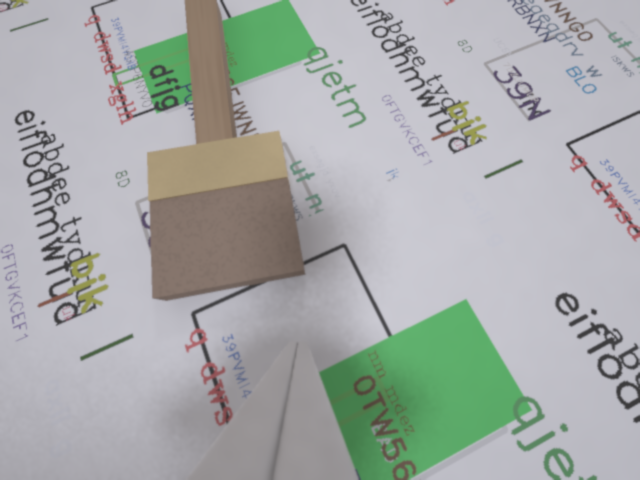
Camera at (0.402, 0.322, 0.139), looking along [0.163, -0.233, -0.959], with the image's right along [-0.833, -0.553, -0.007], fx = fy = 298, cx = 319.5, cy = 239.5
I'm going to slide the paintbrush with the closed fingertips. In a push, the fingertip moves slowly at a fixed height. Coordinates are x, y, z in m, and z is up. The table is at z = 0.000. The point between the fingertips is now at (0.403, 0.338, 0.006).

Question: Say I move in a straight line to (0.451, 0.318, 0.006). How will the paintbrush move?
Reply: It slides along with almost no turn.

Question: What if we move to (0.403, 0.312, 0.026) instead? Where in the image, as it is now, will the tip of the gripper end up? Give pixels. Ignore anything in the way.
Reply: (334, 304)

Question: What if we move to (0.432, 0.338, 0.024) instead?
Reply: (232, 320)

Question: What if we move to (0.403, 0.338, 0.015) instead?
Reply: (297, 363)

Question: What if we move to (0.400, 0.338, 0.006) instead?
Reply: (304, 366)

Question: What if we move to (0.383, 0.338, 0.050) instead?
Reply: (347, 423)
